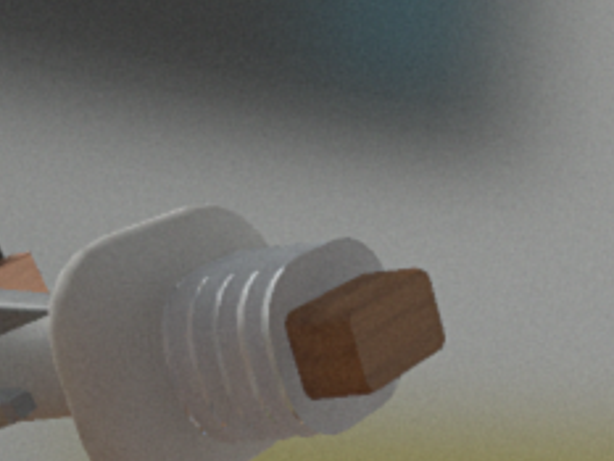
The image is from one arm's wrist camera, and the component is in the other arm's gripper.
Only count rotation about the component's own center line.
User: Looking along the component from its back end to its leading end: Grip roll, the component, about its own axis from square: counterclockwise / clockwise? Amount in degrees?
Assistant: counterclockwise, 7 deg

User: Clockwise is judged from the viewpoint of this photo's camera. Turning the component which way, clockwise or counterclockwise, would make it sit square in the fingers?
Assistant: counterclockwise
